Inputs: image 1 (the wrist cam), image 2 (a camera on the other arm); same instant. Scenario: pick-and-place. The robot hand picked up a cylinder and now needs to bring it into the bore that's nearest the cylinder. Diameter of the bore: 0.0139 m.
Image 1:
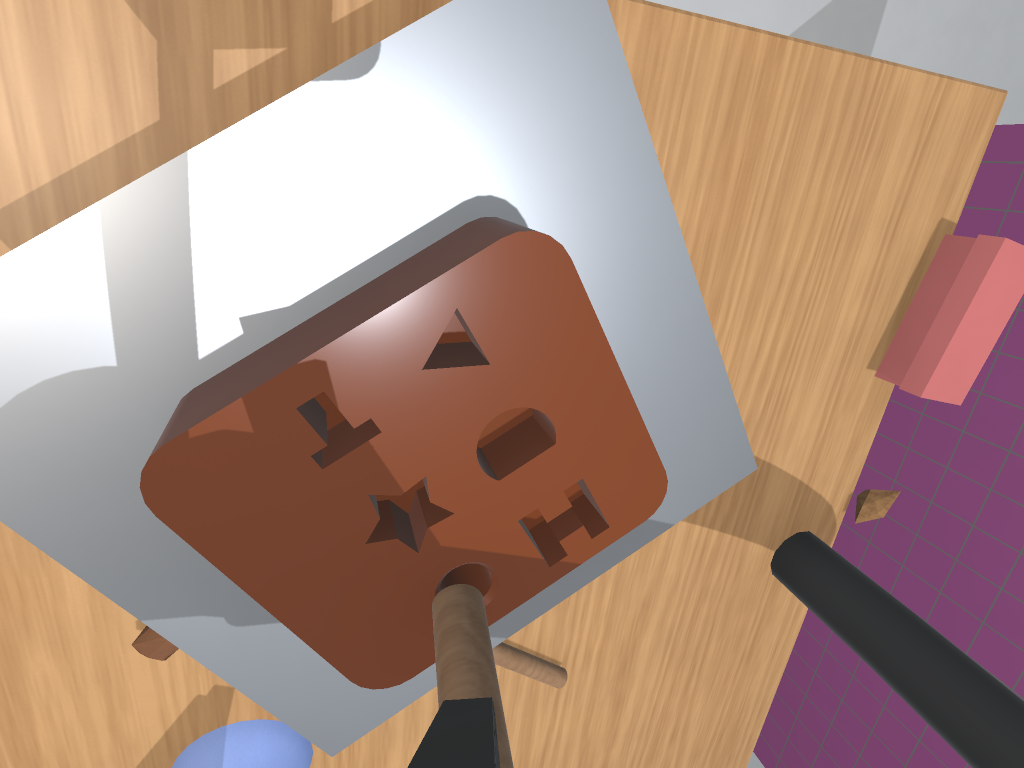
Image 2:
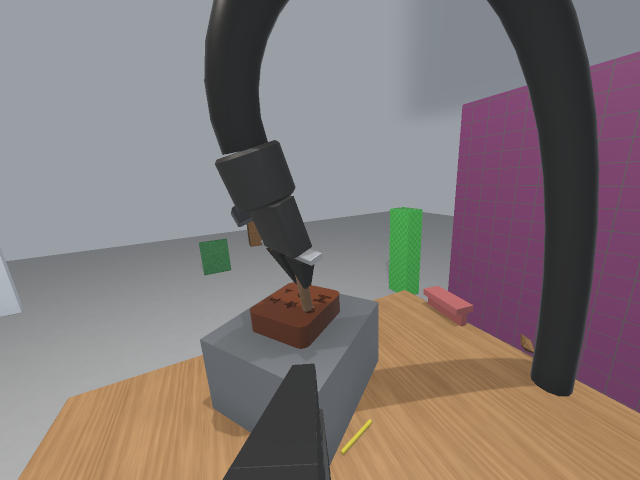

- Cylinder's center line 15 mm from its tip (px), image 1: [464, 655]
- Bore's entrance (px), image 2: [310, 309]
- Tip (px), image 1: [457, 604]
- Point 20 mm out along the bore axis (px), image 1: [489, 653]
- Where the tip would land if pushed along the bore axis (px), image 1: [454, 594]
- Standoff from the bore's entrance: 3.4 mm
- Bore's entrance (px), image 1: [467, 589]
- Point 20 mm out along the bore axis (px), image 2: [309, 294]

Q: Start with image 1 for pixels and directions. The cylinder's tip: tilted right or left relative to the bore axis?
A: Right

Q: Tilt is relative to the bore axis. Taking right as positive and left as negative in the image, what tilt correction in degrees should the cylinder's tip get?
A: -8°
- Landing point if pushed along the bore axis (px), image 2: [307, 310]
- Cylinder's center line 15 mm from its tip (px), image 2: [305, 297]
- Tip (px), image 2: [307, 308]

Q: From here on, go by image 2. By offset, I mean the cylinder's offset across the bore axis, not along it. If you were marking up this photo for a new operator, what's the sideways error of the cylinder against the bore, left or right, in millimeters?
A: Left, 2.8 mm

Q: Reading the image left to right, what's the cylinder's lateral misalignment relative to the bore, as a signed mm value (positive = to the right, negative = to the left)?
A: -2.8 mm

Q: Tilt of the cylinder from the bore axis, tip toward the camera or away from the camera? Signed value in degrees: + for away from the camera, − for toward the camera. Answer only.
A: 4

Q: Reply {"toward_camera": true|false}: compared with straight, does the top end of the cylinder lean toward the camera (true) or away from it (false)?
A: {"toward_camera": true}
